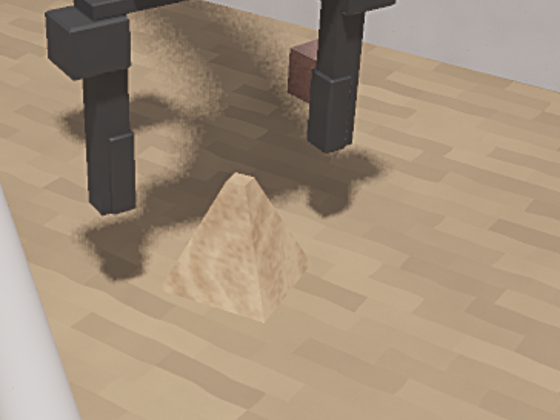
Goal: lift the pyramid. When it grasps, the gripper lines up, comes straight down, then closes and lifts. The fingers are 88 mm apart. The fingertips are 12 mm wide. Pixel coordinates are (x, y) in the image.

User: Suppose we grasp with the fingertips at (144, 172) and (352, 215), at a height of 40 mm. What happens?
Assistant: It's held firmly, and lifts cleanly.
